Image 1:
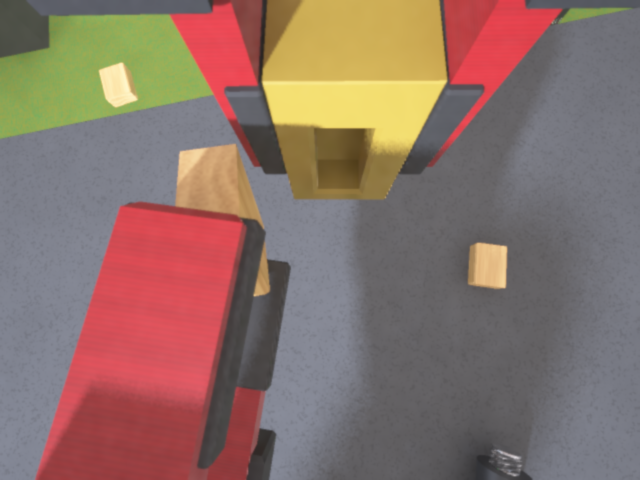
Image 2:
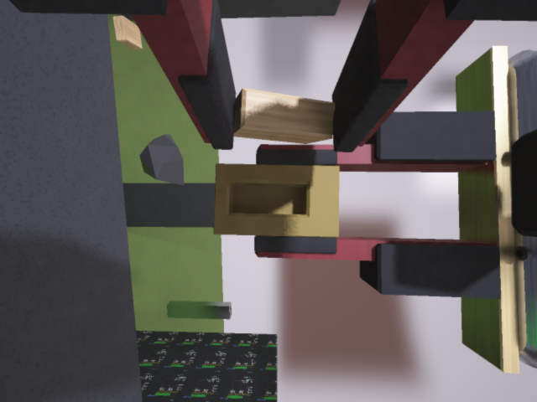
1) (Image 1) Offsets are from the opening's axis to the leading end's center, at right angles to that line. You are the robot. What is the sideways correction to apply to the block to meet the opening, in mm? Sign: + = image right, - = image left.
+25.0 mm

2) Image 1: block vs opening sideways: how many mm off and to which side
25.0 mm, left

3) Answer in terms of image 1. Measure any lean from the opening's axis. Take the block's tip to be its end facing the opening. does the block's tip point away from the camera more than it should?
yes

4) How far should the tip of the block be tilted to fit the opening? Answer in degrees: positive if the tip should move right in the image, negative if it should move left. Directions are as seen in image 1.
+8°

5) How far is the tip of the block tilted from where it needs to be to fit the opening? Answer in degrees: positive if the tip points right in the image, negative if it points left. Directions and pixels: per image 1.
-8°

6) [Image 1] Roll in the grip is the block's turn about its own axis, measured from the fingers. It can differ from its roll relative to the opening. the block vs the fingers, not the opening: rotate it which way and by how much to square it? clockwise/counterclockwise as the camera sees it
counterclockwise, 3°

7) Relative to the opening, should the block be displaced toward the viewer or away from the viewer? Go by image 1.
Toward the viewer

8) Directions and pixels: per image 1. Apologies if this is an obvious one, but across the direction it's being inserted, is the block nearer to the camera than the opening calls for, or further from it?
further
